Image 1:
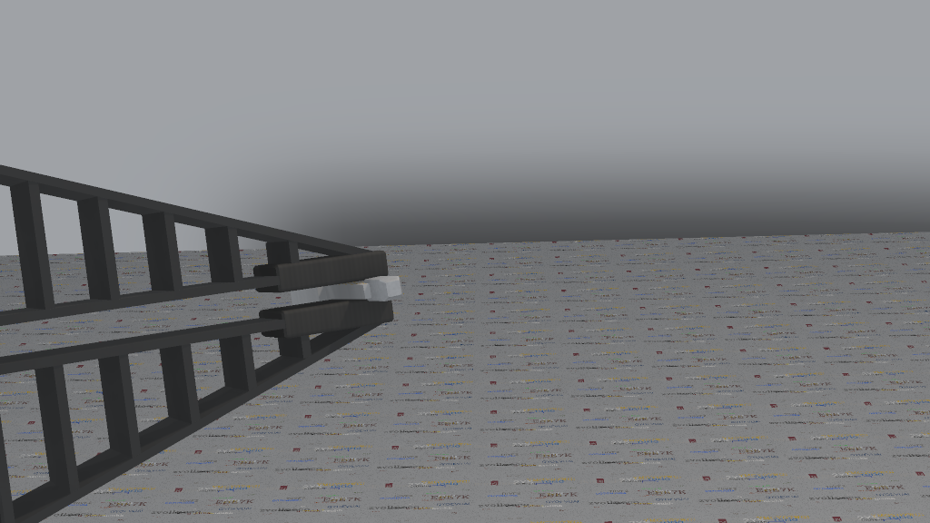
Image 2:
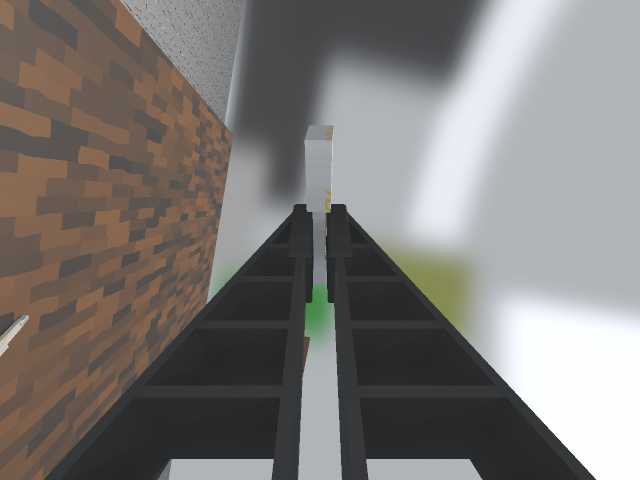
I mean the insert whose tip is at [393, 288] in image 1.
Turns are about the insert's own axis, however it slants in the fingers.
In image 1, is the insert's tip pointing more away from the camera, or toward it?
Toward

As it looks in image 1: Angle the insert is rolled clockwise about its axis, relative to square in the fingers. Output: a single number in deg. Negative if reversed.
-3
